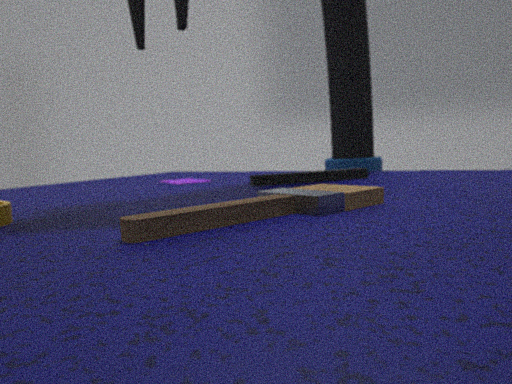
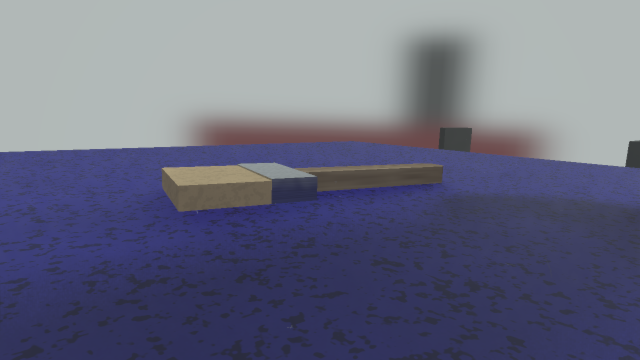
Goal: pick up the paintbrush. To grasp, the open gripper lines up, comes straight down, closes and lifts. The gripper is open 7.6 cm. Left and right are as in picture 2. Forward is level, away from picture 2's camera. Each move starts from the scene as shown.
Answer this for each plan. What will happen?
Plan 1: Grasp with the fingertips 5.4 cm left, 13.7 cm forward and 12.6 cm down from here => The fingers miss it, and close on air.
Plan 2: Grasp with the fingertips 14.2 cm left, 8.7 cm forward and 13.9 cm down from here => A finger catches its edge, and pushes it aside.
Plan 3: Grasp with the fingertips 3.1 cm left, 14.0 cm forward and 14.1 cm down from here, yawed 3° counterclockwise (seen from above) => It's held firmly, and lifts cleanly.
